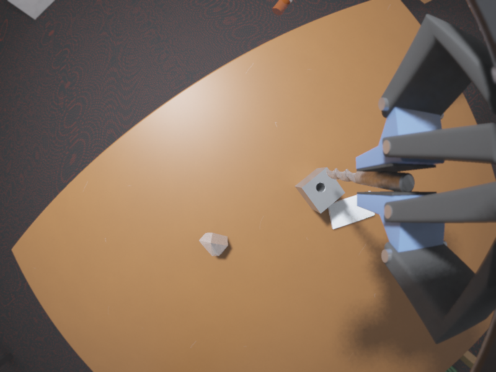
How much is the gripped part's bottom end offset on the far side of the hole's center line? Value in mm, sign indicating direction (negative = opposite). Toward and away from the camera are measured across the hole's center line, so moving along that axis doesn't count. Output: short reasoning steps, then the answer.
Leading end at [329, 173], hole at [320, 187]
Gap along the axis ≈ 31.1 mm
Pushed straight in, it lands at [318, 173]
Its miss has a component of 2.9 px towards the camera
Scale that way ≈ 1.06 px/mm
Offset = 2.9 / 1.06 = 2.7 mm
Answer: -2.7

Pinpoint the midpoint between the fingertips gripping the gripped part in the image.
[377, 181]

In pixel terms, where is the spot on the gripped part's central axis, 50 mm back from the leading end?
[357, 176]

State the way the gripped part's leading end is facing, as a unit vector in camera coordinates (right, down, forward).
[0.02, -0.09, 1.00]

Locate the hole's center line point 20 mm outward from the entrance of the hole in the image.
[327, 188]

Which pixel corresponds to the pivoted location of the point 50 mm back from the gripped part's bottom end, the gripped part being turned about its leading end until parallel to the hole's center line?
[357, 172]
